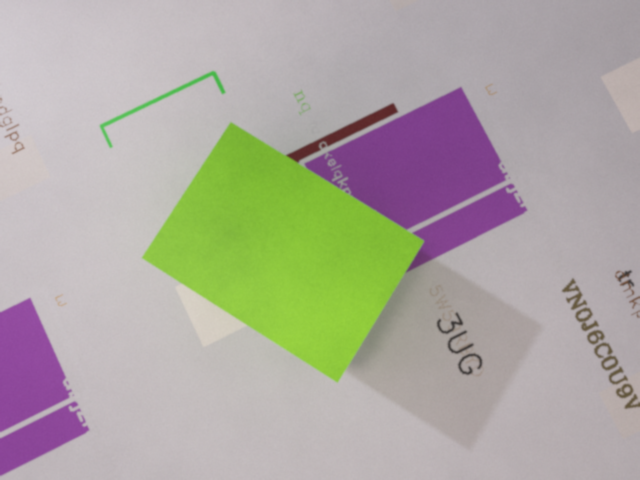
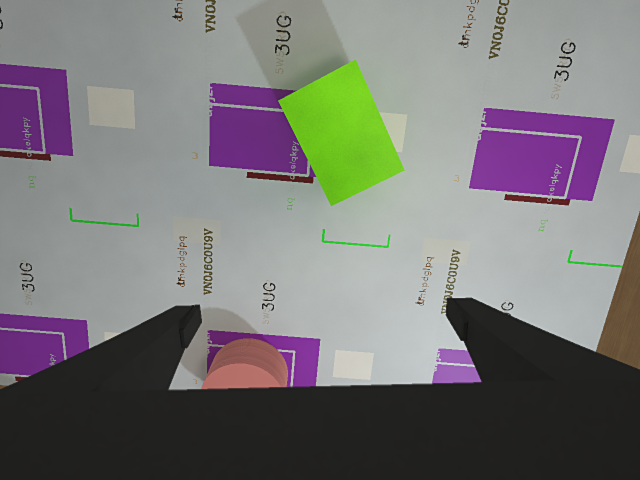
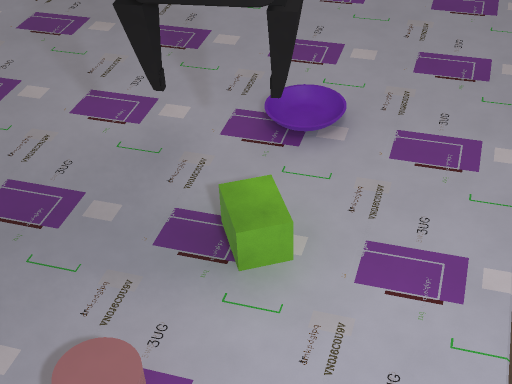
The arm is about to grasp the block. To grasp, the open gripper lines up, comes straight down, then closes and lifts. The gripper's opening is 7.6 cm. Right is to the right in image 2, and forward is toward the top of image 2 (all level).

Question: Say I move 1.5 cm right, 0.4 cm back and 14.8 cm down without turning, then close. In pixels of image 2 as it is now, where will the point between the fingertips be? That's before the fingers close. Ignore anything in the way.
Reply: (346, 213)

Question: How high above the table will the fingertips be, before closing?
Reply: 2.8 cm

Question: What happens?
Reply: The fingers miss it, and close on air.
